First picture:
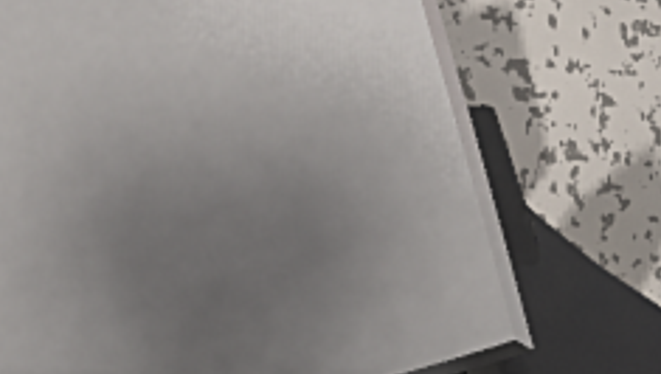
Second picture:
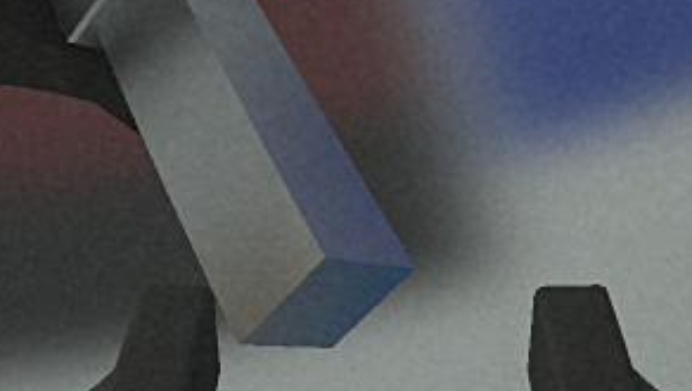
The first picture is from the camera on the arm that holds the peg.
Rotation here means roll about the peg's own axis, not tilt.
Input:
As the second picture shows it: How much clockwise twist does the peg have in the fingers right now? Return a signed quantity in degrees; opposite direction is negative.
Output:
14
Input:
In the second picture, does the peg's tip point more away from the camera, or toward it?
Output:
Toward
